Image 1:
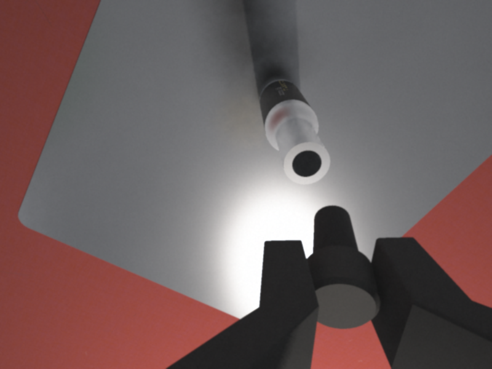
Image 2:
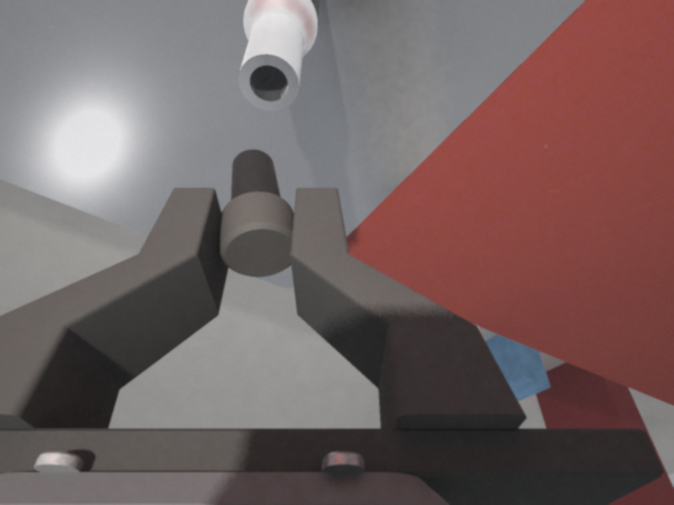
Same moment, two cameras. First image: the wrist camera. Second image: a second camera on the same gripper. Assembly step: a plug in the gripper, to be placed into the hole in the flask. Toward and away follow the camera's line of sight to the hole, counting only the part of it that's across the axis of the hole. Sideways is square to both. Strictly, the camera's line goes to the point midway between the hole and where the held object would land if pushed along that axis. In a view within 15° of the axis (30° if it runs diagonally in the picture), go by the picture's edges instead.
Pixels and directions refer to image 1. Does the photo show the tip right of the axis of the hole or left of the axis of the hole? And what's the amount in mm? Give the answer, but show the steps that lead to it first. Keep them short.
Tip at [331, 219], hole at [306, 163]
Gap along the axis ≈ 39.4 mm
Pushed straight in, it lands at [307, 161]
Its miss has a component of 1.0 px right
Scale that way ≈ 2.6 px/mm
Offset = 1.0 / 2.6 = 0.4 mm
Answer: right, 0.4 mm
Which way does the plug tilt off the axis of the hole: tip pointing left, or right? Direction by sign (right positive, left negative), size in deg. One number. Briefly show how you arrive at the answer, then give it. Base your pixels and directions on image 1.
Tip at [331, 219]
30 mm back along its center line: [340, 307]
If it were straight, that would be at [368, 304]
The difference has a component of 26.3 px left
At about 4.93 px/mm, that's 26.3 / 4.93 = 5.3 mm
Its back end leans asin(5.3 / 30) = 10° that way, so its tip points right
Answer: 10
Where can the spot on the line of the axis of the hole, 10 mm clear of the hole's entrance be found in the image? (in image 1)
[311, 175]
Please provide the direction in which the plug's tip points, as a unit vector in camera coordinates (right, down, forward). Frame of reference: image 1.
[0.16, -0.51, 0.84]
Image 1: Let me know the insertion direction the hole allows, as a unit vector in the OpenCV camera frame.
[-0.02, -0.48, 0.88]
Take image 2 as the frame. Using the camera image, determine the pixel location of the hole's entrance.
[268, 83]
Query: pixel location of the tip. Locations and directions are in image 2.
[253, 167]
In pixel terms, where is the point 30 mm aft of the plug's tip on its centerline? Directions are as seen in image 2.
[260, 253]
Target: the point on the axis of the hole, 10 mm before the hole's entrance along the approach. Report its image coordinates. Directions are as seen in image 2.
[265, 101]
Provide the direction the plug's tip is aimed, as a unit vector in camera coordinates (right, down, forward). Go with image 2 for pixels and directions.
[-0.18, -0.71, 0.68]
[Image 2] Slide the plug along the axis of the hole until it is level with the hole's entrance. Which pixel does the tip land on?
[269, 86]
